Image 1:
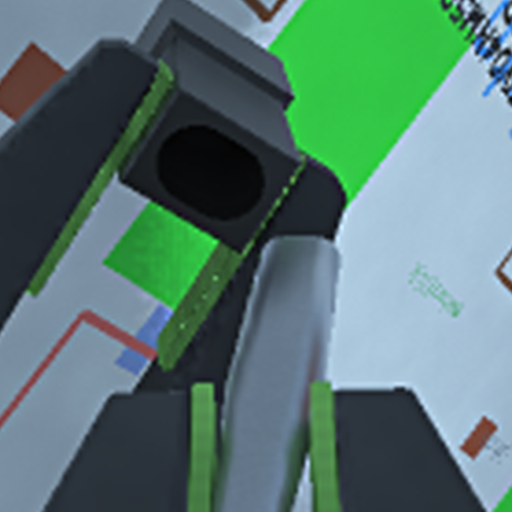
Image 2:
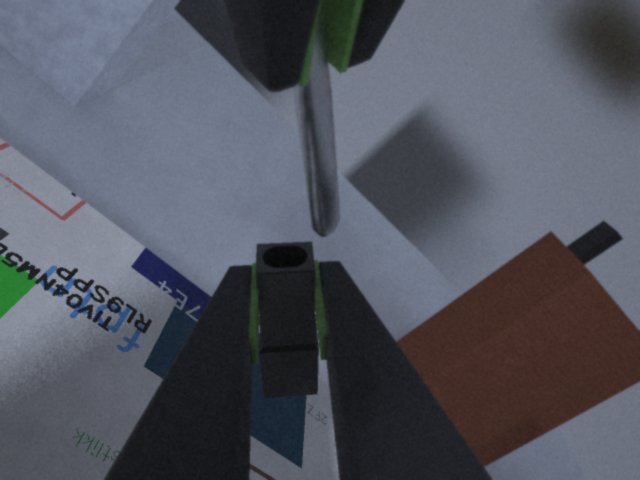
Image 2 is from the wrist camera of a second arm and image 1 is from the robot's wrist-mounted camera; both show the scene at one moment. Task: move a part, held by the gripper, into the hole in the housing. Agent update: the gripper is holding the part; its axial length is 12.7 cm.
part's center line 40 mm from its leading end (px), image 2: [315, 113]
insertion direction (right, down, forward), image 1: [-0.17, -0.33, 0.93]
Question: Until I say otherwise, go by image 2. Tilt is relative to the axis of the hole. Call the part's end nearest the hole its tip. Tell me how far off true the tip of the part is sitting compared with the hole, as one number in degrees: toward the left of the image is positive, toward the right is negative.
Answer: -6°
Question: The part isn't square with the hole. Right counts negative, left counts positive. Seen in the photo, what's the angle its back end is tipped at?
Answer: 6°
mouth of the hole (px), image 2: [285, 256]
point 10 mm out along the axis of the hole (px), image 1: [213, 194]
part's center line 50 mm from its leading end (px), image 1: [269, 419]
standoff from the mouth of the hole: 0.97 cm
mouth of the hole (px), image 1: [210, 173]
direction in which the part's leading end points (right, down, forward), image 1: [-0.02, -0.36, 0.93]
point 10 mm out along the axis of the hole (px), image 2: [284, 231]
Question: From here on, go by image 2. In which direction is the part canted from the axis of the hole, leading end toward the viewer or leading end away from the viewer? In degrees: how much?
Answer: away, 6 deg
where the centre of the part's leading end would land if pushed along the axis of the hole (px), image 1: [296, 226]
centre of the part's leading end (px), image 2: [326, 231]
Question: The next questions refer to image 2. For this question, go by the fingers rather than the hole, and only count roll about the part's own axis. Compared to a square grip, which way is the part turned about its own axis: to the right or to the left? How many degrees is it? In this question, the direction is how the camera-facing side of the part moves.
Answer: 0 deg
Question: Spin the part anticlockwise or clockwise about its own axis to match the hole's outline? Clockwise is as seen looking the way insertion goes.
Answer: clockwise
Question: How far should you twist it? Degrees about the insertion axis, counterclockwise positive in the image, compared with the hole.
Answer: -34
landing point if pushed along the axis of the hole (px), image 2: [325, 254]
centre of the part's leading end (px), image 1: [302, 248]
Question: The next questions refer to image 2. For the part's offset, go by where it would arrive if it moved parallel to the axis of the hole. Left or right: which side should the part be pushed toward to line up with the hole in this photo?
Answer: left
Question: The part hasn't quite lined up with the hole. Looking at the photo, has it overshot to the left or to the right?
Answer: It has overshot to the right.
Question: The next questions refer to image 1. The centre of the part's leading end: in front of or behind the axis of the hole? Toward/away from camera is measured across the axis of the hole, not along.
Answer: behind
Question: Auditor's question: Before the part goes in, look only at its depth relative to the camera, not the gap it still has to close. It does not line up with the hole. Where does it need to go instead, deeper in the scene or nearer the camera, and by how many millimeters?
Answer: Nearer the camera, 9.0 mm
